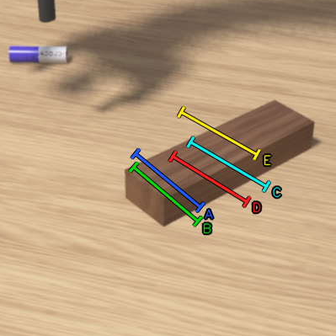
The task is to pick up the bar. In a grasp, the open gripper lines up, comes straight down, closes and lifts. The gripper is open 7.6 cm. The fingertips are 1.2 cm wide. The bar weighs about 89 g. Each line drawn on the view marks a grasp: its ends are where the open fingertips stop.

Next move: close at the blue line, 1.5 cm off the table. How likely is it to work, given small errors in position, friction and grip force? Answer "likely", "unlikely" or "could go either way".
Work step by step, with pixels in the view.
Open fingertips: (135, 153) and (200, 207)
Way in: clear.
The fingers overlap it by 0.9 cm from their tips.
Width at the pads: 4.1 cm
Once gripped, the pads press on it head-on.
Weight: about 89 g
Center of mass: (223, 158), 5.2 cm horizontally from the middle of where it's gripped
The pads can hold that.
Answer: likely
